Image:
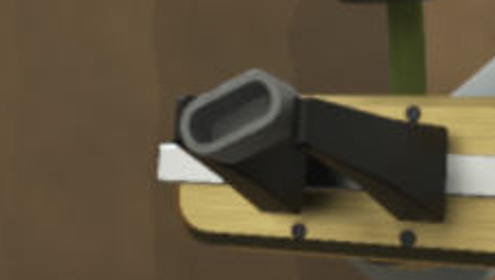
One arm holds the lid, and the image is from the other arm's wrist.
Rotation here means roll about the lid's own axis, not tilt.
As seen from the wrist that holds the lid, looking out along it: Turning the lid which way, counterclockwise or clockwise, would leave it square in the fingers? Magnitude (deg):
26° counterclockwise
